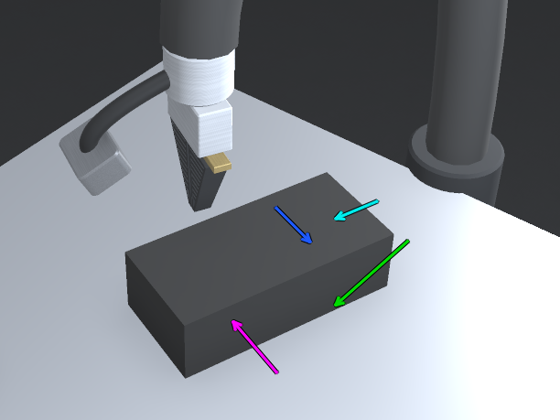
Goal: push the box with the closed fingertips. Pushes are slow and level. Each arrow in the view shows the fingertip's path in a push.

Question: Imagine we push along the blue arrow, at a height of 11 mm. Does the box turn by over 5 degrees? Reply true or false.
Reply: true
